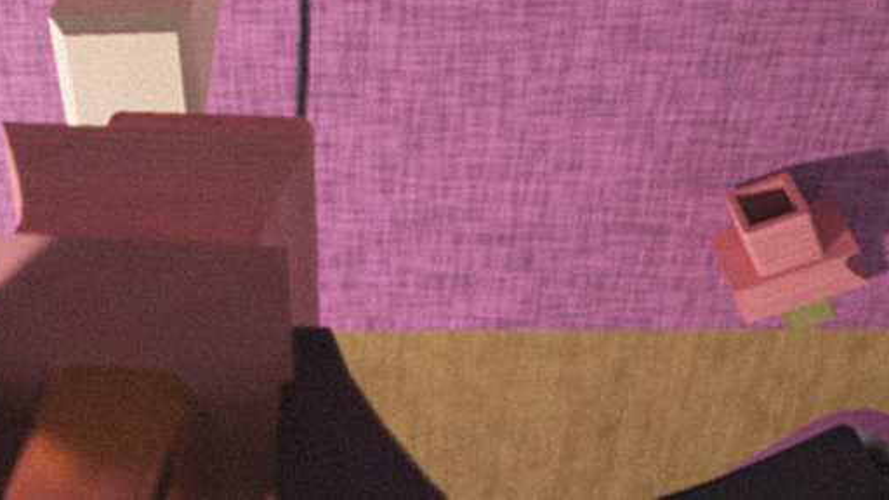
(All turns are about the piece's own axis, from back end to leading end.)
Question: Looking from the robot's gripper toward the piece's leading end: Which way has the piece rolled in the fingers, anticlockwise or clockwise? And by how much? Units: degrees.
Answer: 0°
